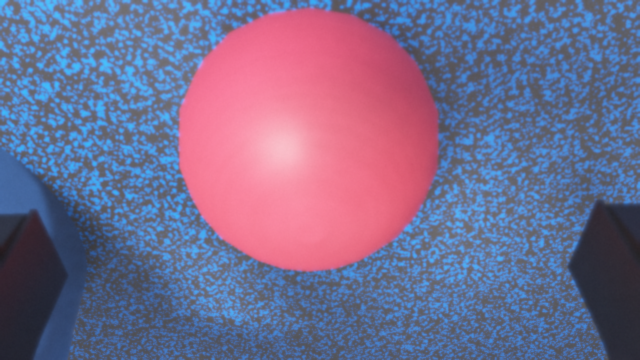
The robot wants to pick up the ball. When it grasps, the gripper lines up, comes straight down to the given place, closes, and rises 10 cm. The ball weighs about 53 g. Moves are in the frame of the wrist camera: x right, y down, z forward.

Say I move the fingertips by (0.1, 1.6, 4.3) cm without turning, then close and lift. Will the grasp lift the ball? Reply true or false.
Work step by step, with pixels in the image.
Open fingertips: (140, 287) and (500, 280)
Their height above the table: 3.6 cm
Way in: clear.
Between the pads: nothing. They close 0.4 cm to the side of it.
Answer: false
